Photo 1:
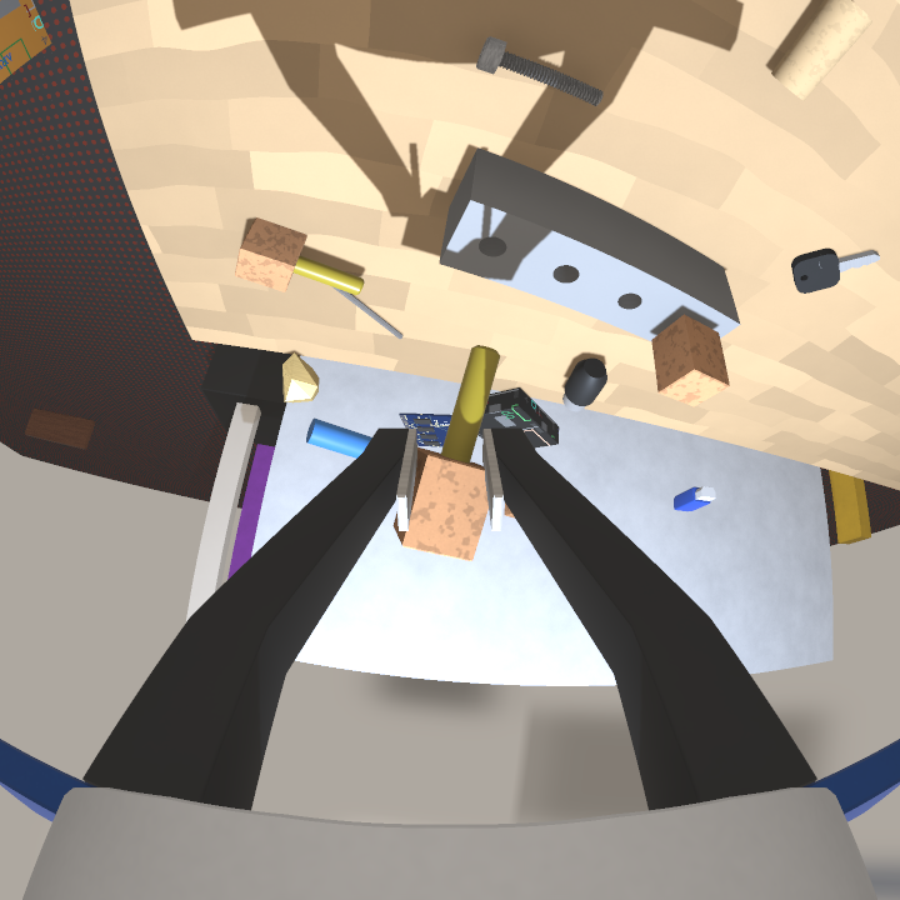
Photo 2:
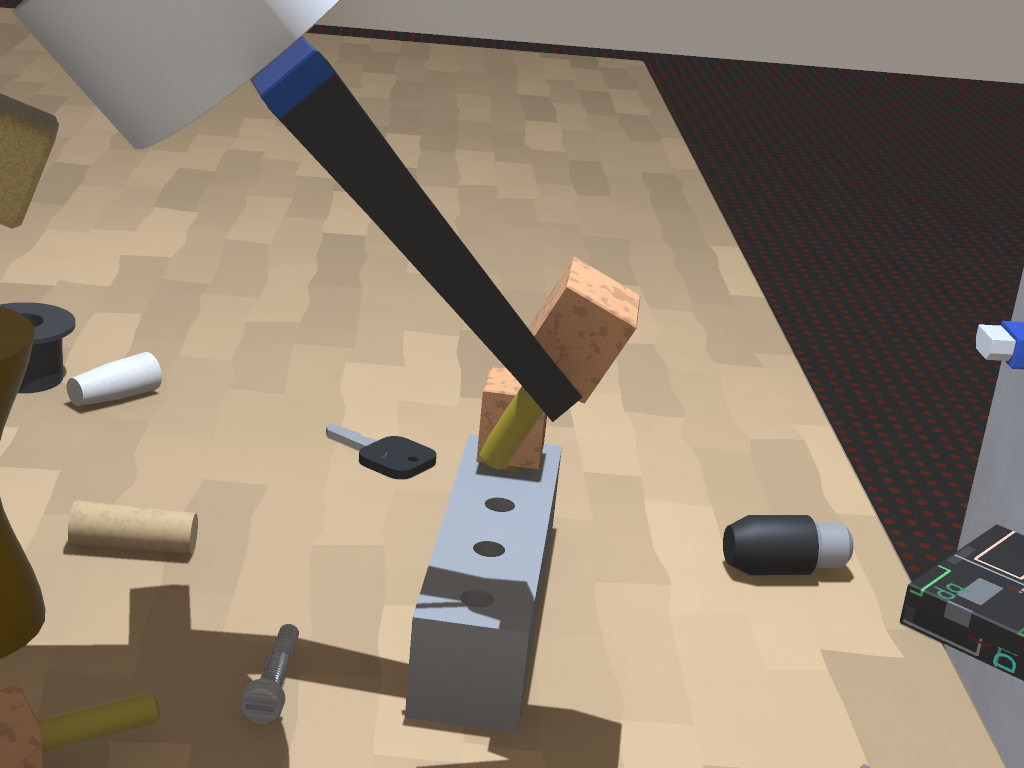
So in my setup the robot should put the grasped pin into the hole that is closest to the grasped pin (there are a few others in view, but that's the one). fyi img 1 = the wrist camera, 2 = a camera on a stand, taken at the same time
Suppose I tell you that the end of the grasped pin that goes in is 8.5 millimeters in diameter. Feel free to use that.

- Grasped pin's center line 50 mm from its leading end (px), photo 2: (589, 314)
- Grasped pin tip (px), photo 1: (486, 349)
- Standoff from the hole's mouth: 41.9 mm
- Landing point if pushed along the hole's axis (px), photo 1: (494, 248)
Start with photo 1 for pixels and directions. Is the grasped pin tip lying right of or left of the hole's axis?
Right
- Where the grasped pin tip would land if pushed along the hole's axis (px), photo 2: (478, 597)
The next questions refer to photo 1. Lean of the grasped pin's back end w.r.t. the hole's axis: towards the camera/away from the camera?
Away
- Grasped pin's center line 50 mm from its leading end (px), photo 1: (437, 518)
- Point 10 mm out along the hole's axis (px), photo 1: (490, 267)
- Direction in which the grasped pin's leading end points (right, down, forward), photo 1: [0.28, -0.96, -0.03]
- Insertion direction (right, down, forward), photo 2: [-0.09, 0.91, 0.40]
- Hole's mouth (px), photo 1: (492, 246)
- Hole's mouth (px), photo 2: (477, 598)
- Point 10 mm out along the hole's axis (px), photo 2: (480, 567)
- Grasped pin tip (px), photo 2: (491, 461)
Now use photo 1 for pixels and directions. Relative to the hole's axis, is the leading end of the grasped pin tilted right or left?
Right
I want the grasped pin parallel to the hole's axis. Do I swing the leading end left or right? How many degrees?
Left, 11°
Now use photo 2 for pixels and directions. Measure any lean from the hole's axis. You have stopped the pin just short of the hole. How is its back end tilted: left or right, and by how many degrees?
Right, 25°
